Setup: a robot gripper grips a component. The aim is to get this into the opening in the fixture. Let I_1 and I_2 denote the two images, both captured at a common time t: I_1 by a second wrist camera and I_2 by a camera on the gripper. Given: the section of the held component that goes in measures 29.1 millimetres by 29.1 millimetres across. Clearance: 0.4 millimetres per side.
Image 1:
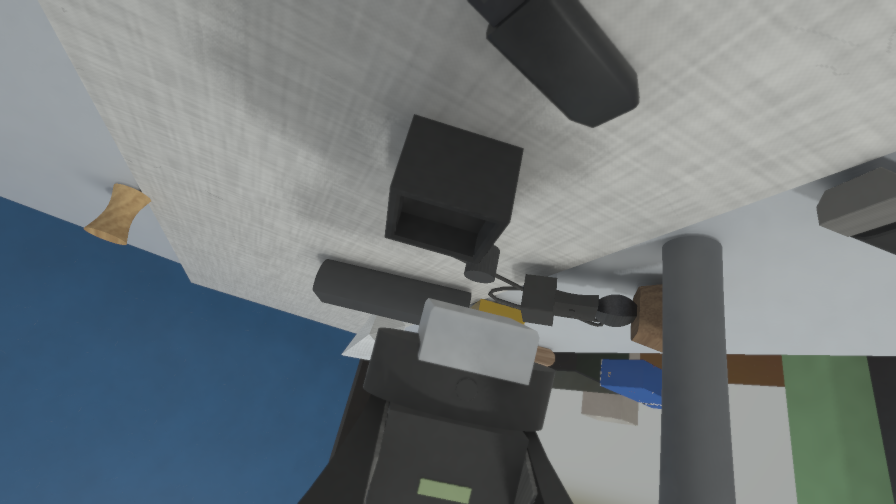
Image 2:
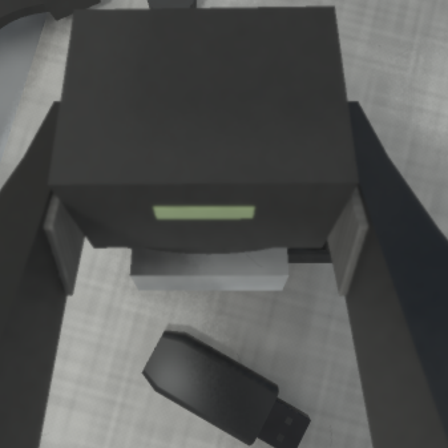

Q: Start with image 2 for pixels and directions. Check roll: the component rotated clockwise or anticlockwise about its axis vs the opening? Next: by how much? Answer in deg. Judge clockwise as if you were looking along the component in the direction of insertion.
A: 0 degrees

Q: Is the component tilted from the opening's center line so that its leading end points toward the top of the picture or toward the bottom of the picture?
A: Down

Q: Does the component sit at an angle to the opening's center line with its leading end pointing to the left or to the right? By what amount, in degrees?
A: Right, 1 degree

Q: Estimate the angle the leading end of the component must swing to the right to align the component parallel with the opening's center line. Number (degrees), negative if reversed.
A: -1

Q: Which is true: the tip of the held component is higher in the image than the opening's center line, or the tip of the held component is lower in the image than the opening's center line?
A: Lower

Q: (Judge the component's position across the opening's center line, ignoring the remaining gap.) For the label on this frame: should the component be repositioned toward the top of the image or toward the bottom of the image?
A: Top
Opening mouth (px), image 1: (440, 231)
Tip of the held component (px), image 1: (477, 312)
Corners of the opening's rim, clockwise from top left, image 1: (399, 196), (496, 225), (472, 259), (393, 237)
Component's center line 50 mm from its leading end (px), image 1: (435, 485)
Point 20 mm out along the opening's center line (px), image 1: (425, 287)
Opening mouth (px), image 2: (269, 193)
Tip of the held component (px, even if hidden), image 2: (210, 224)
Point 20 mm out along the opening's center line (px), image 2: (279, 190)
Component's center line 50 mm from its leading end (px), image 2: (203, 103)
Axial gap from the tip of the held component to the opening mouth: 26 mm
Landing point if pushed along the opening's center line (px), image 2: (209, 223)
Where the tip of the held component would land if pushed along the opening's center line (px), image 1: (492, 235)

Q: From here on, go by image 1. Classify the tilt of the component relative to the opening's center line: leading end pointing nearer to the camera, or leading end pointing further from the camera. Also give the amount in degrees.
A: Nearer, 20 degrees

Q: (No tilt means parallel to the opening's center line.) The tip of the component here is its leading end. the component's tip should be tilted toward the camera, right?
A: no

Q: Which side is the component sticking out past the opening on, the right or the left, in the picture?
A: right

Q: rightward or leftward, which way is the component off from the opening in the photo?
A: rightward

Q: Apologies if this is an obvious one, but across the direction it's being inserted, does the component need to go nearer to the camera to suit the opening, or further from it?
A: further

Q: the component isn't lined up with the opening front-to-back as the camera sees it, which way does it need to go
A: back, away from the camera
